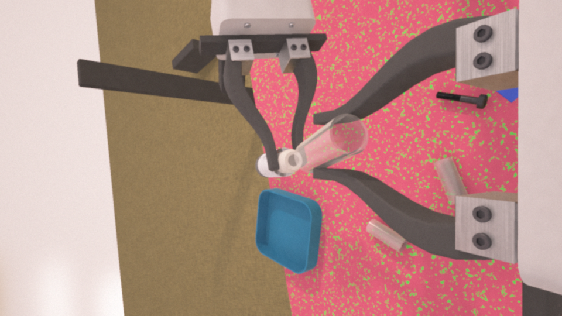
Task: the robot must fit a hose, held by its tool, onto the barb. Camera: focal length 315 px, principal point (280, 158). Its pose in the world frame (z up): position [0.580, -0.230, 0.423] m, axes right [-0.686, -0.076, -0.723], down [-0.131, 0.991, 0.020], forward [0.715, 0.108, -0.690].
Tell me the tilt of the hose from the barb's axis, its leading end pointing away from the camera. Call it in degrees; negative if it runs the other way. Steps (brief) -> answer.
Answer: If it were straight, the hose would be seen about 22° from end-on
It's seen about 25° from end-on
Its rear end leans 25 - 22 = 3° further from the camera, so its leading end points nearer to the camera
Answer: -3
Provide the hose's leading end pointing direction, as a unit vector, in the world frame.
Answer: [0.83, 0.33, -0.44]
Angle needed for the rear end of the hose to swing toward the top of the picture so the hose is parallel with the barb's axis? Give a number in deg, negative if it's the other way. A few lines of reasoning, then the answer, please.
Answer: Leading end at (309, 157)
30 mm back along its center line: (330, 144)
If it were straight, that would be at (331, 153)
The difference has a component of 8.2 px toward the top of the picture
At about 1.94 px/mm, that's 8.2 / 1.94 = 4.2 mm
Its rear end leans asin(4.2 / 30) = 8° that way, so its leading end points toward the bottom of the picture
Answer: -8
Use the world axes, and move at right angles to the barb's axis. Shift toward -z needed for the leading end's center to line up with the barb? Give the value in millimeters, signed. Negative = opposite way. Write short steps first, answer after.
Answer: Move toward the bottom of the picture ≈ 0.1 mm, along [-0.27, 0.96, -0.11]
Move further from the camera ≈ 0.1 mm, along [-0.42, -0.21, -0.88]
z: 0.1 × -0.11 + 0.1 × -0.88 = -0.1 mm
Answer: 0.1
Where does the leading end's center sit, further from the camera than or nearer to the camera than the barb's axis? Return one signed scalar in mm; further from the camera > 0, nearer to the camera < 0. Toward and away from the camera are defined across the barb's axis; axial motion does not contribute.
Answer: -0.1
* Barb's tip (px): (293, 160)
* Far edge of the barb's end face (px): (302, 158)
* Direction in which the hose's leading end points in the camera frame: [-0.28, 0.21, 0.94]
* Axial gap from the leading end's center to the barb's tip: 31.0 mm
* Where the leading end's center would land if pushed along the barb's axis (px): (293, 160)
